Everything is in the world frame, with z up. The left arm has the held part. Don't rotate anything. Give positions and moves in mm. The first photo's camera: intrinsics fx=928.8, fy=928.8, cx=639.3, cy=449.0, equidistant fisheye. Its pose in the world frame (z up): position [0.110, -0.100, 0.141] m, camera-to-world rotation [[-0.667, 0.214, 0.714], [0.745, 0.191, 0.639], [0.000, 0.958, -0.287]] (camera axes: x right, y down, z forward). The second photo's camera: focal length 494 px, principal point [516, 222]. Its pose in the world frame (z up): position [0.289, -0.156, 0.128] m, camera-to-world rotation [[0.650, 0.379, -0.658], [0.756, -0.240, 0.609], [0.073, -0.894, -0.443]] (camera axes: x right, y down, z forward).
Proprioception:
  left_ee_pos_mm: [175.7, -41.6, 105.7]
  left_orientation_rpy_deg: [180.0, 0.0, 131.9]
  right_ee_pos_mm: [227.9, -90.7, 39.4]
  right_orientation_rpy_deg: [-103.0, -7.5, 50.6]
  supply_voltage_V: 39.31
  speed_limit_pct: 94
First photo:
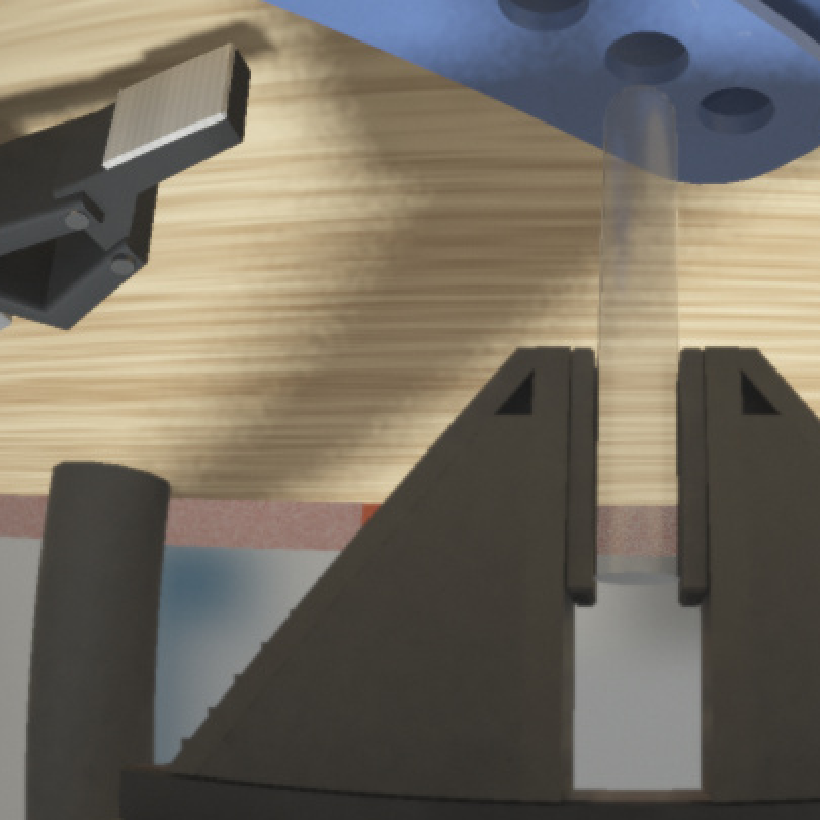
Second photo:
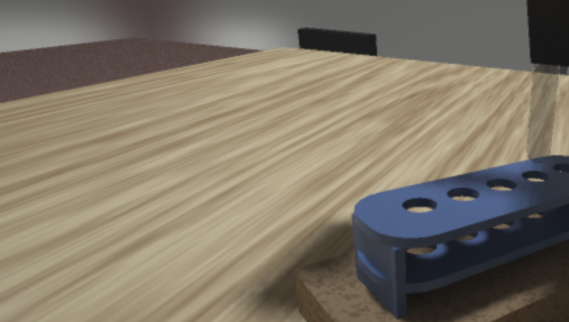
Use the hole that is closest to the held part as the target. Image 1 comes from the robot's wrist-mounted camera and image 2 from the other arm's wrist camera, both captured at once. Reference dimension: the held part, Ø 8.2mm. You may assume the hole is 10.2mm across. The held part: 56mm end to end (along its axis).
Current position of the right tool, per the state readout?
[227.9, -90.7, 39.4]
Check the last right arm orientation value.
[-103.0, -7.5, 50.6]
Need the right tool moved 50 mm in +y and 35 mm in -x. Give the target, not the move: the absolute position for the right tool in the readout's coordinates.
[192.9, -40.7, 39.4]
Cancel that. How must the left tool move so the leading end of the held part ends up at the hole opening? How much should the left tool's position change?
[-0.6, 0.5, -5.3]
